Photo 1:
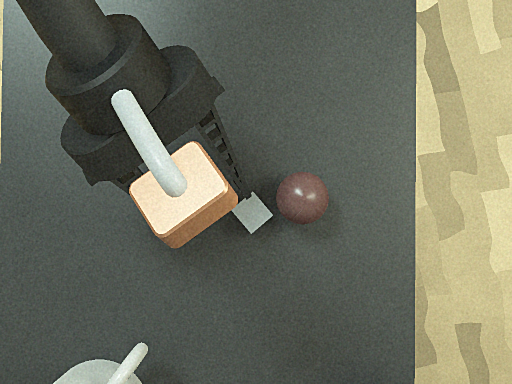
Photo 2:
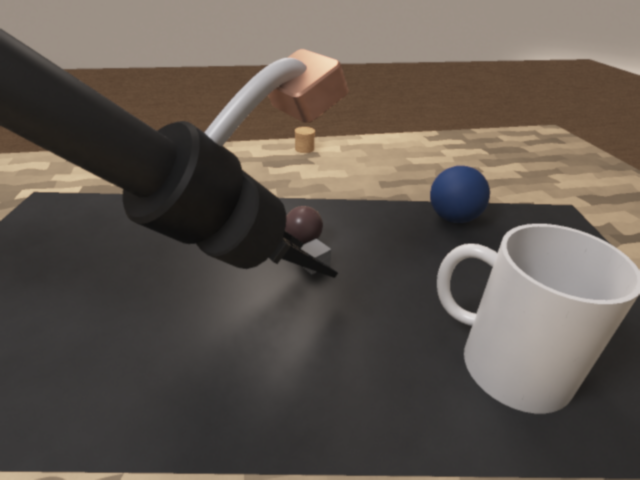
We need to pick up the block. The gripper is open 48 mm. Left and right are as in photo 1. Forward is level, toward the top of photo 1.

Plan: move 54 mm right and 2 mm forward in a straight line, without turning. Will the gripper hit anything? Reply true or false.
true
